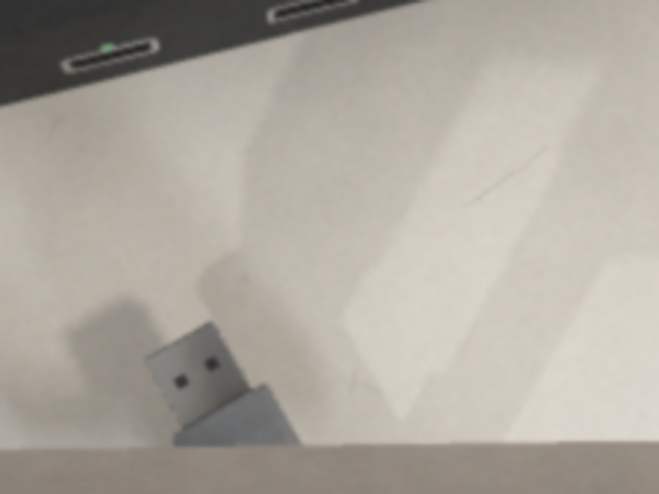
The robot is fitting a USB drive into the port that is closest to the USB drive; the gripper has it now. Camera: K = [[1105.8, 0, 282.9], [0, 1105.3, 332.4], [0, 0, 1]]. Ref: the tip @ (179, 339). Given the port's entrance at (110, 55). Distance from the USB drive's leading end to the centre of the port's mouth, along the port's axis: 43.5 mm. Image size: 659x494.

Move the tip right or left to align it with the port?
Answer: Right
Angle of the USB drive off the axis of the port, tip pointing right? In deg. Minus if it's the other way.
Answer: -15
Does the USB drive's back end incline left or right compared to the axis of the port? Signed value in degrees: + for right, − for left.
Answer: +15
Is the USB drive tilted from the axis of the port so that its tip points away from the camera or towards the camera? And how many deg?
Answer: 2 deg away
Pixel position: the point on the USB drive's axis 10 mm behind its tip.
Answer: (212, 397)
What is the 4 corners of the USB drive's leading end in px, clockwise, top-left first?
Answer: (142, 359), (212, 319), (214, 320), (146, 359)
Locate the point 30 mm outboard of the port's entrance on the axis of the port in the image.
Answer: (161, 250)
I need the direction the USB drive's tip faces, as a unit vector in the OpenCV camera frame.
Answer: [-0.50, -0.87, 0.01]
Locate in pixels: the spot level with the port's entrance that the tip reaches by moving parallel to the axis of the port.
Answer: (106, 61)
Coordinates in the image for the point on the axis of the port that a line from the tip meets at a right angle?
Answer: (184, 337)
